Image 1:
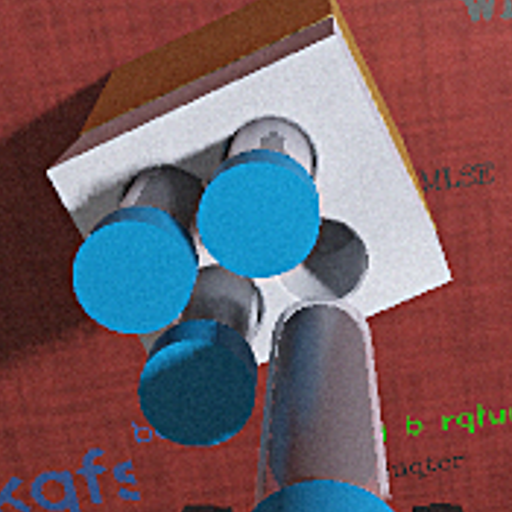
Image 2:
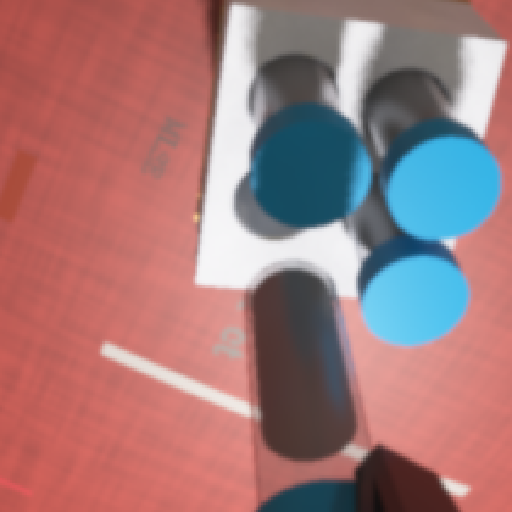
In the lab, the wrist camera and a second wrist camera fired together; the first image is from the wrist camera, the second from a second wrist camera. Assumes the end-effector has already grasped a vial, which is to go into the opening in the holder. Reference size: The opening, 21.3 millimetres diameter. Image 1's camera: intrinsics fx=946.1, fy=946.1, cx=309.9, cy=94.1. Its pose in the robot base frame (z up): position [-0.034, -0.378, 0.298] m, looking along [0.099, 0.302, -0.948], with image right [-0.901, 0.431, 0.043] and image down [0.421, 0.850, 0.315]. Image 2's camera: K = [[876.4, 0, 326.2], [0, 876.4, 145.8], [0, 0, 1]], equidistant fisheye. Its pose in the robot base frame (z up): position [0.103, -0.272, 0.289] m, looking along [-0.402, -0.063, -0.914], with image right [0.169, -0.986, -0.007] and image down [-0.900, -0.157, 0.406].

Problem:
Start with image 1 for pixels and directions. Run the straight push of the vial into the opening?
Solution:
Yes. It's lined up and straight, so slide it straight in.
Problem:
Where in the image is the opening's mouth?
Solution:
[320, 262]
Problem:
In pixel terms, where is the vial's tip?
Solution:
[321, 339]
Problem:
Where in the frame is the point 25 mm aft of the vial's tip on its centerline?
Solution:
[321, 408]
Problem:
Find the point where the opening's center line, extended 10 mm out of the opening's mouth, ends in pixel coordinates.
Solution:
[320, 279]
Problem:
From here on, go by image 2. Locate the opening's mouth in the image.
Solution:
[277, 201]
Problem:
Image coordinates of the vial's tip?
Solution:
[290, 296]
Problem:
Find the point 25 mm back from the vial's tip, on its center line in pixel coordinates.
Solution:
[301, 374]
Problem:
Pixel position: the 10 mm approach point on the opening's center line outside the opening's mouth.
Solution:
[279, 221]
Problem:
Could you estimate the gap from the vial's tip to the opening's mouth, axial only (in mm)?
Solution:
40.2
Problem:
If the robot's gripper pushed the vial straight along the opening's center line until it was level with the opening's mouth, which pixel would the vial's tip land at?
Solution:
[277, 202]
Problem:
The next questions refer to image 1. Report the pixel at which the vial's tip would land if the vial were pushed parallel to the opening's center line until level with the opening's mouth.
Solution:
[320, 261]
